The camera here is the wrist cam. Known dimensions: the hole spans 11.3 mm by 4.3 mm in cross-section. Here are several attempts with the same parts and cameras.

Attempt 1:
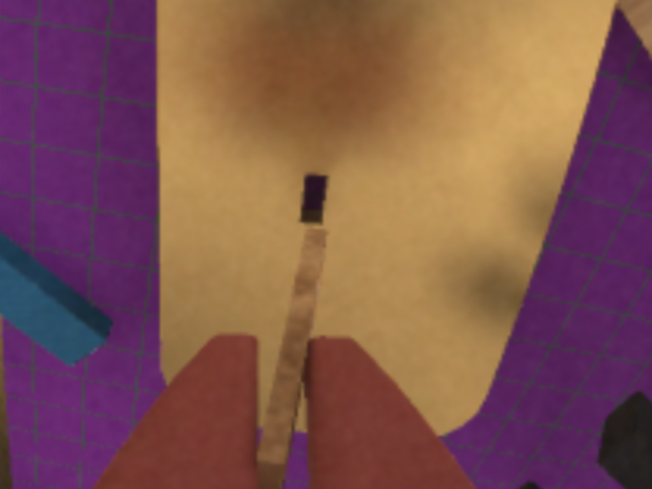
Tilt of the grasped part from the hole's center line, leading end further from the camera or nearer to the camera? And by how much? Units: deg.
0.5 degrees further
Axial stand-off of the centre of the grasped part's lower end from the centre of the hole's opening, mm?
10 mm

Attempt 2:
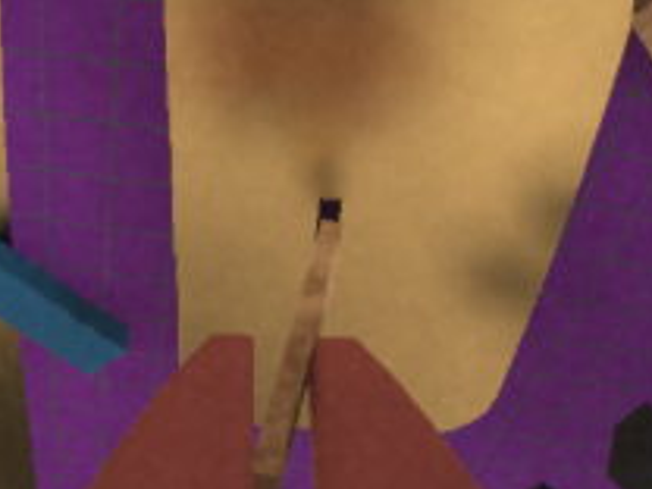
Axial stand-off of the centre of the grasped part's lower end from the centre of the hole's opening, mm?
9 mm

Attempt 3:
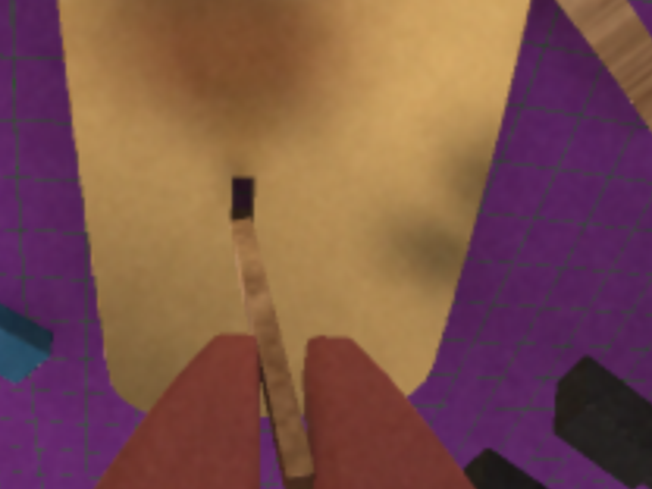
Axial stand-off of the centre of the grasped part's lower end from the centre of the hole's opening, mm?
8 mm

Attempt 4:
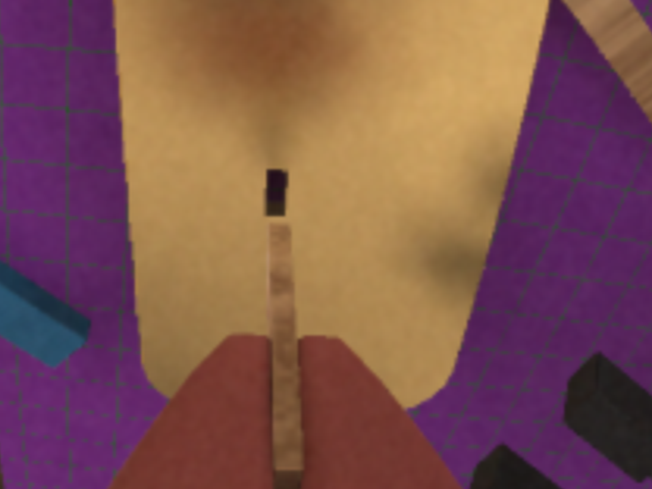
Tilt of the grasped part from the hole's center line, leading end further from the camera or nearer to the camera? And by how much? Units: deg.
0.1 degrees further
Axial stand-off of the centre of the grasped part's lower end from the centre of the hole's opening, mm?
17 mm

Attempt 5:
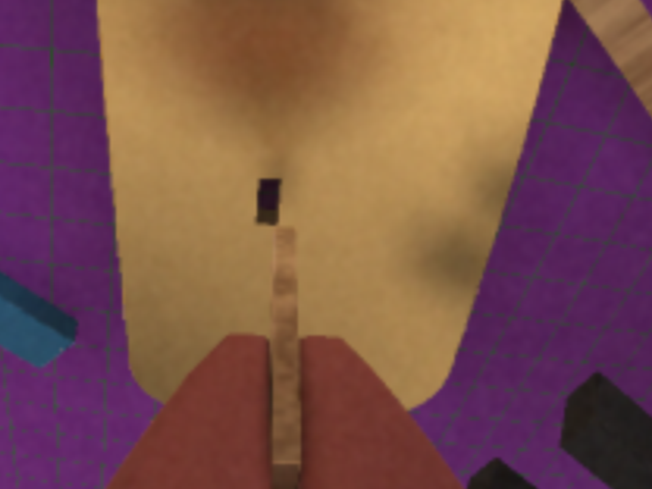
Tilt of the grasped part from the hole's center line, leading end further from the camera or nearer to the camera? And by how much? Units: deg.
5.2 degrees further
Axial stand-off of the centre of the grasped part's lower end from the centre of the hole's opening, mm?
10 mm

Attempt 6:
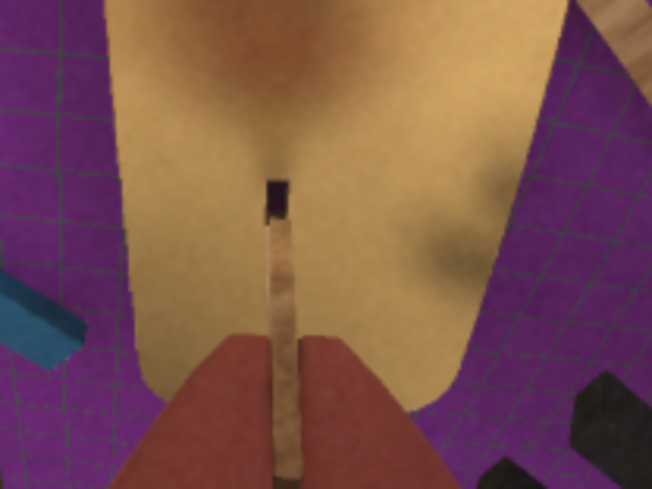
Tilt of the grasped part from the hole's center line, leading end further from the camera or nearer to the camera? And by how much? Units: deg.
0.0 degrees
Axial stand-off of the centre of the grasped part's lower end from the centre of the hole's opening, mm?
10 mm
